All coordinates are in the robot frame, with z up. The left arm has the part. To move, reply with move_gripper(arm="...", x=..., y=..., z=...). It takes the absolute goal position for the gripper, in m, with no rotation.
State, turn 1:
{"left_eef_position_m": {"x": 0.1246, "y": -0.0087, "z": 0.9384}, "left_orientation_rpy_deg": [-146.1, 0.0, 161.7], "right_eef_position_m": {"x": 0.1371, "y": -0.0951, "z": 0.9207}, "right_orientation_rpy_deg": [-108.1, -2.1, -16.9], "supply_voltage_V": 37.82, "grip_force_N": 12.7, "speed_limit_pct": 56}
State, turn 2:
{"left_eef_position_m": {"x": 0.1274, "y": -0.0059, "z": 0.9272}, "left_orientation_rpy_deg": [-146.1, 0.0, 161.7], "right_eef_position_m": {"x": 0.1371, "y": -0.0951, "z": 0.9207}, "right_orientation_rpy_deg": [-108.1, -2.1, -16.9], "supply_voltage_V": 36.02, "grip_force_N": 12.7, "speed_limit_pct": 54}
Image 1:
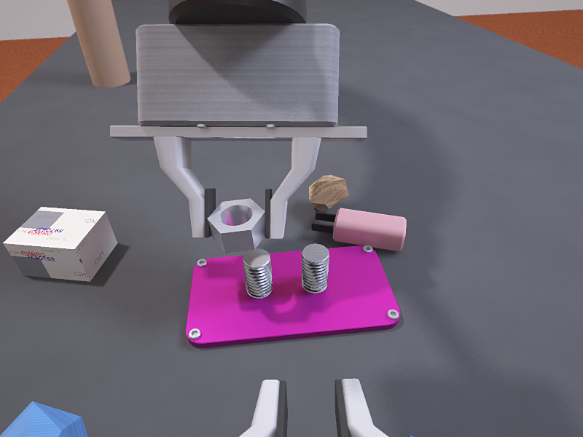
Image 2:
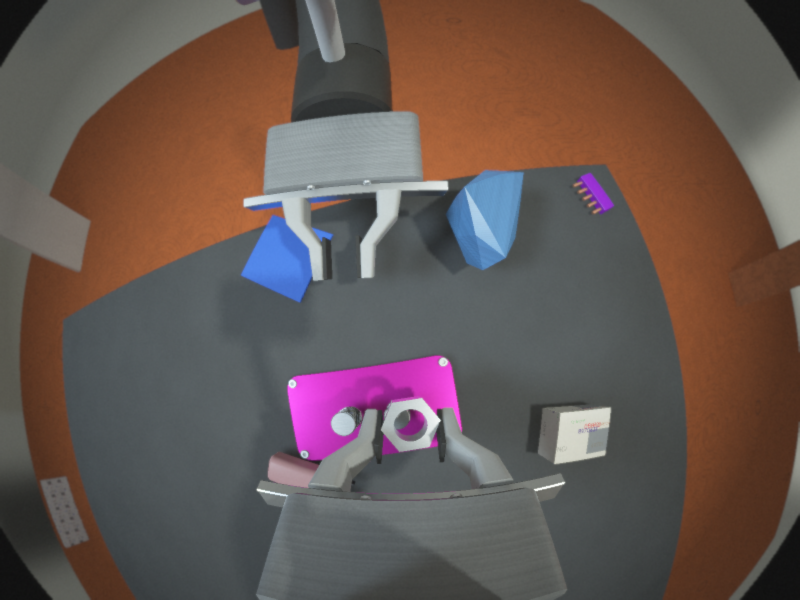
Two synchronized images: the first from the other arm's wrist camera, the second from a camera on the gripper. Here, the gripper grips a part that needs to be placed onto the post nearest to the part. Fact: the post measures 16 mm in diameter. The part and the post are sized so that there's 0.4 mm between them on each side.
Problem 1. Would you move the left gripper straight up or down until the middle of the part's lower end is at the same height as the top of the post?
move_gripper(arm="left", x=0.1274, y=-0.0059, z=0.9096)
